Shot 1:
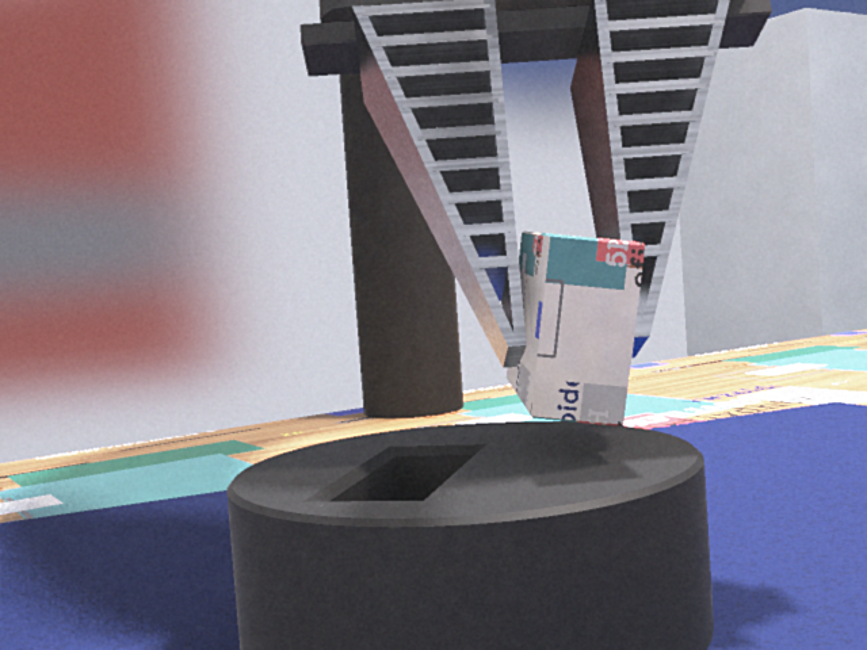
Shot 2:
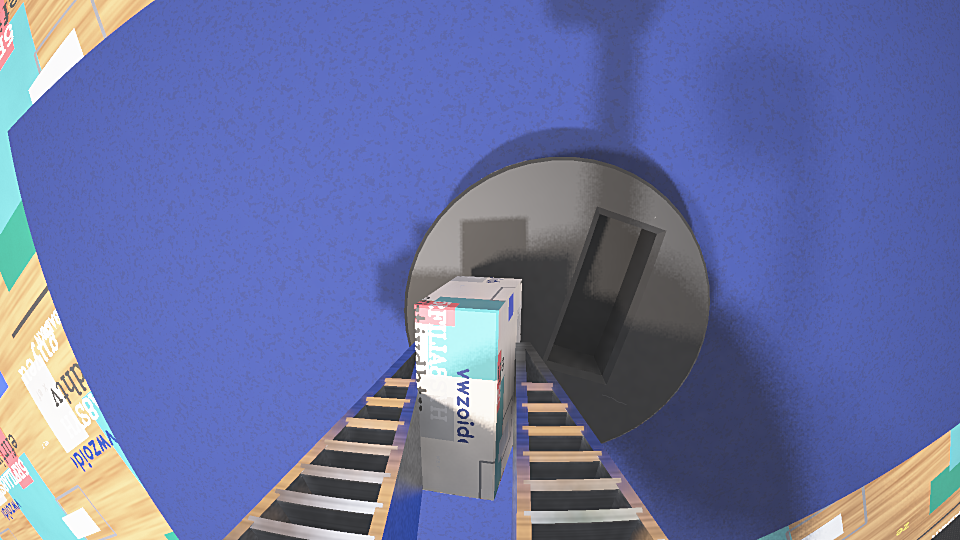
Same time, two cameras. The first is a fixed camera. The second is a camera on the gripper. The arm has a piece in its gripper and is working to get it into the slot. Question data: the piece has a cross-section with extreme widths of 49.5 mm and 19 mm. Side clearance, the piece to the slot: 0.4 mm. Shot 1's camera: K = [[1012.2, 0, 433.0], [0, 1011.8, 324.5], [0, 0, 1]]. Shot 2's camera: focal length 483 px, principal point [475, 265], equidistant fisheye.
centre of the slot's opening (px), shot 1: [404, 469]
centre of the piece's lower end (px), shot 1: [558, 400]
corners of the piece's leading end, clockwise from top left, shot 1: [508, 380], [579, 386], [620, 426], [532, 418]
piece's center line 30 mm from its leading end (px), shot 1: [573, 268]
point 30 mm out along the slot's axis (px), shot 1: [393, 328]
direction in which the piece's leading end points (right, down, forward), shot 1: [-0.10, 0.99, 0.10]
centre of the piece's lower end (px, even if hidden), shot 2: [488, 357]
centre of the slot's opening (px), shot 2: [603, 300]
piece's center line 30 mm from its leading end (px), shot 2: [463, 398]
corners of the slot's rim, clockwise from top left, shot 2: [600, 214], [658, 234], [603, 378], [547, 362]
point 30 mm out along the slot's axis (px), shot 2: [625, 333]
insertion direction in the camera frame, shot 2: [0.06, -0.21, 0.98]
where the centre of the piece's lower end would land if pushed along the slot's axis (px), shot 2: [489, 345]
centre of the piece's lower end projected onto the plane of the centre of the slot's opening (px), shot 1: [561, 444]
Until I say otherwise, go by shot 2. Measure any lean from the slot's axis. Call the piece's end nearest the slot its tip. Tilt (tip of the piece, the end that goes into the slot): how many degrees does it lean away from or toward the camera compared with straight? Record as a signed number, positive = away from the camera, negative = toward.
5°
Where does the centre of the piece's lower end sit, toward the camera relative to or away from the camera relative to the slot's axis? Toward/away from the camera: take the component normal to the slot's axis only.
away
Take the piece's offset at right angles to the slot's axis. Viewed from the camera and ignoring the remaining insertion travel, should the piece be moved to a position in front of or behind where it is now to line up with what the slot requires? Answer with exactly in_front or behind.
in_front
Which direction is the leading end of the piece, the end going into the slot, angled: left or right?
right
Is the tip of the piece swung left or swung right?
It's swung right.
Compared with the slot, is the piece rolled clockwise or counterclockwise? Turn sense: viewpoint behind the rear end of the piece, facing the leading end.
counterclockwise
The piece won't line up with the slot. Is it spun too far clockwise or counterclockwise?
It's spun 17° too far counterclockwise.
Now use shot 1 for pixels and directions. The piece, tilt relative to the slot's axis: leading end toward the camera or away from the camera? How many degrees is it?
away, 2°
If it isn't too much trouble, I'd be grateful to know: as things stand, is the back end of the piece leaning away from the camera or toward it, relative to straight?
Toward
